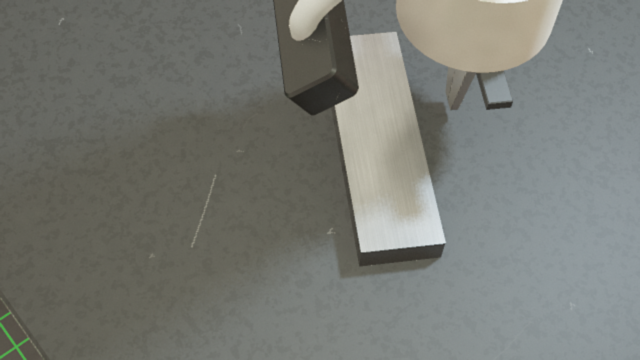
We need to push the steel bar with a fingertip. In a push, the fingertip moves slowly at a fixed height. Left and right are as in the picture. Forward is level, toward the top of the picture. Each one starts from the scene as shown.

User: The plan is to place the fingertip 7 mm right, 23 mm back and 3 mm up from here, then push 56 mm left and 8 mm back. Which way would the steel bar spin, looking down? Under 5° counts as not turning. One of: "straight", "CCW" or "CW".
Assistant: straight

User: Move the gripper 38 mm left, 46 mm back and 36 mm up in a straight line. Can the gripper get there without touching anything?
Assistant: Yes.

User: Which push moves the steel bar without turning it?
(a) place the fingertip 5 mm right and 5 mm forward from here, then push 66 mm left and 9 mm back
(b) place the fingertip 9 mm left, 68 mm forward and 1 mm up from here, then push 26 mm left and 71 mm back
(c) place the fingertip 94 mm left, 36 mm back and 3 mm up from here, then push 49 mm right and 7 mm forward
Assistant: (c)

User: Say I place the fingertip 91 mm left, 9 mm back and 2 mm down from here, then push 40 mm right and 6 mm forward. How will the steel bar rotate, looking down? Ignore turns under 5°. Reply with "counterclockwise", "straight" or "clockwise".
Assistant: clockwise

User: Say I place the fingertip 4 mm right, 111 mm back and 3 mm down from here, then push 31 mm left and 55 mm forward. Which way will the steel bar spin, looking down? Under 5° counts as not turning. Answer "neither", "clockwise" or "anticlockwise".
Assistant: clockwise

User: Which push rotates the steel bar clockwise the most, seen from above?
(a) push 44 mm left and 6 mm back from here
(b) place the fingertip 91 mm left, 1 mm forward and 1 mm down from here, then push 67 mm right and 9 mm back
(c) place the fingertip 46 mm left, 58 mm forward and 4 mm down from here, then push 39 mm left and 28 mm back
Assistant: (b)

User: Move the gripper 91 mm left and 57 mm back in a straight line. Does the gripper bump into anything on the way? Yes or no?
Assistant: Yes

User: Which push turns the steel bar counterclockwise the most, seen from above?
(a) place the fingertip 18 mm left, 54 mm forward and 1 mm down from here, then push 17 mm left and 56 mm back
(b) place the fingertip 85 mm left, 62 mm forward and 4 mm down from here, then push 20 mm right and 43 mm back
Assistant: (a)
